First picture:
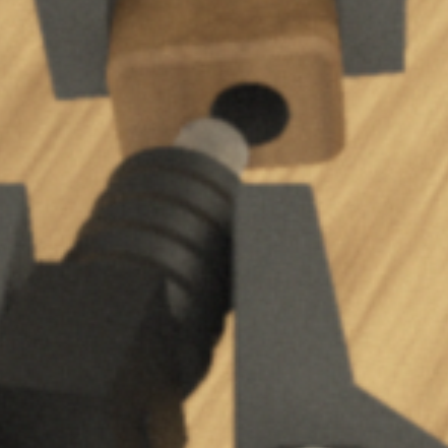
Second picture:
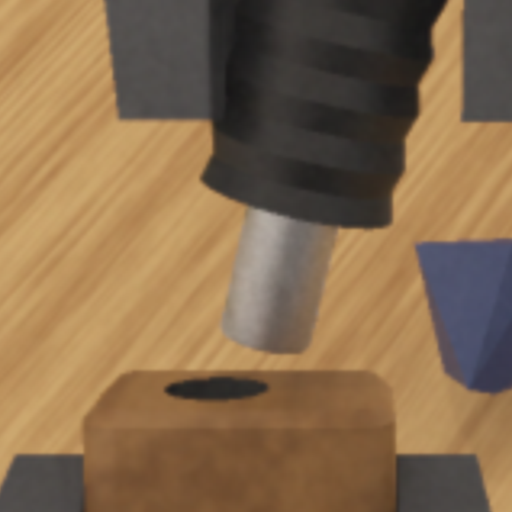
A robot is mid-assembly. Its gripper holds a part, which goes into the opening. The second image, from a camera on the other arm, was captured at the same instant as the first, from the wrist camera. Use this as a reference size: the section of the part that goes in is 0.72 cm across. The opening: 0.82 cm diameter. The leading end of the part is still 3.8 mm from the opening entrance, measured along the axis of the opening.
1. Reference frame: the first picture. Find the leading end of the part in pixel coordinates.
(213,148)
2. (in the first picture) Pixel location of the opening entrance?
(249,115)
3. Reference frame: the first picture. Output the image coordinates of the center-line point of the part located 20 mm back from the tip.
(153,273)
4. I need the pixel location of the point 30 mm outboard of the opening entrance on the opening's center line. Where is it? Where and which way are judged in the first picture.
(253,335)
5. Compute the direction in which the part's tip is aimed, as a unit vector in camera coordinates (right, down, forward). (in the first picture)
[0.23, -0.50, 0.83]
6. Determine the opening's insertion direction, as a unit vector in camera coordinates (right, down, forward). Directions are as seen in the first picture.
[-0.01, -0.59, 0.81]
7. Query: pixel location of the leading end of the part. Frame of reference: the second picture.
(264,338)
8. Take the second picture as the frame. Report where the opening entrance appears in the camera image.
(217,388)
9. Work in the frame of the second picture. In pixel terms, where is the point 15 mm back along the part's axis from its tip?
(307,152)
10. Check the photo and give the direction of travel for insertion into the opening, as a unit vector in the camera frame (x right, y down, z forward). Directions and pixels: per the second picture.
[0.00, 0.98, 0.20]
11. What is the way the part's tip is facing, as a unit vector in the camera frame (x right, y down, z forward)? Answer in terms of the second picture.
[-0.23, 0.93, 0.29]
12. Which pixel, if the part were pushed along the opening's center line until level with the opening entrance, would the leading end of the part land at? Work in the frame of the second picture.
(265,386)
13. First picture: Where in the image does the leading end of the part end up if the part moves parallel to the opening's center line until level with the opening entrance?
(213,125)
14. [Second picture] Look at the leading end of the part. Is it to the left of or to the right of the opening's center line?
Right
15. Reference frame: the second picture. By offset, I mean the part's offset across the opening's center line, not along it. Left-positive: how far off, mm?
-3.8 mm
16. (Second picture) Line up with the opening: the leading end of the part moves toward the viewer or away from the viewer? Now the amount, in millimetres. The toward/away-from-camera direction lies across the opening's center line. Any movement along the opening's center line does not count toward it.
0.6 mm toward
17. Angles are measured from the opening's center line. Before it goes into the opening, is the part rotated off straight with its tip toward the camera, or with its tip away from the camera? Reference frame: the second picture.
It's rotated with its tip away from the camera.
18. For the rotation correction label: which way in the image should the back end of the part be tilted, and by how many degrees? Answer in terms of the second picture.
Left, 13°
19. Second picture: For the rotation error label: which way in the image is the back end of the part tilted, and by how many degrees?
Right, 13°
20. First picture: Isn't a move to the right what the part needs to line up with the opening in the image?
Yes
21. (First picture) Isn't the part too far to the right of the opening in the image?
No
